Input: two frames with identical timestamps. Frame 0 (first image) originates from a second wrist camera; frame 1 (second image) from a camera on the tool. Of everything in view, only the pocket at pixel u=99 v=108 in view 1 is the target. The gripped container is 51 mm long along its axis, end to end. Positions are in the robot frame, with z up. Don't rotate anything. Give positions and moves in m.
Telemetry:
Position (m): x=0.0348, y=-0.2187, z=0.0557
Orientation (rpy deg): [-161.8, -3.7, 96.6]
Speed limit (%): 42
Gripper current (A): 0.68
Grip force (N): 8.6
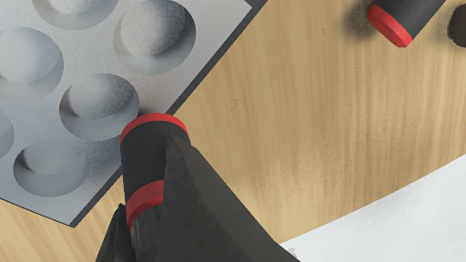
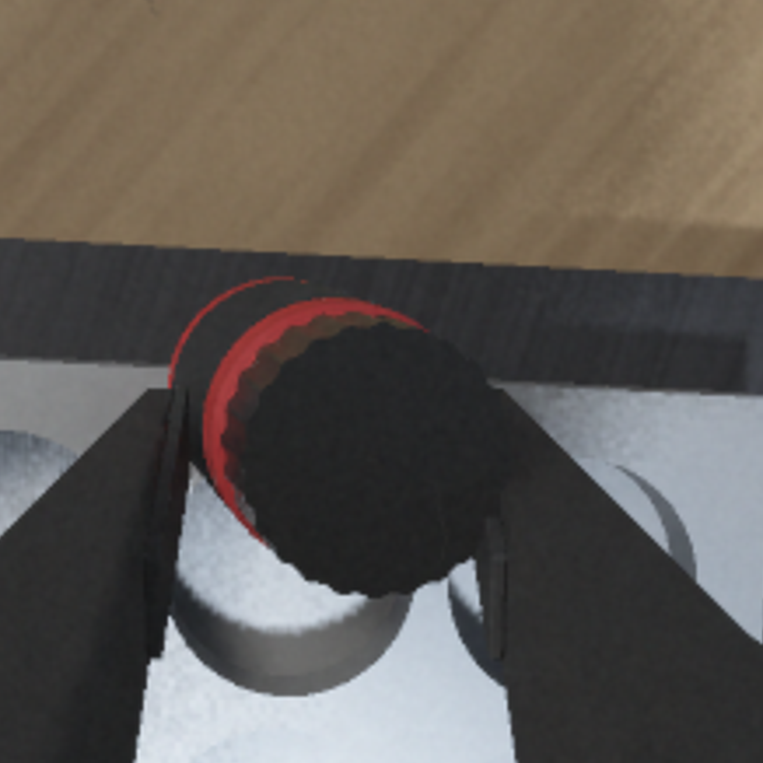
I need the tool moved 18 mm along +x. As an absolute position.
x=0.0528, y=-0.2187, z=0.0557
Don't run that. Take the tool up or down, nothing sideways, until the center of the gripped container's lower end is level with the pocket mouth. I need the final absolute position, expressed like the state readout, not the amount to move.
x=0.0348, y=-0.2187, z=0.0502
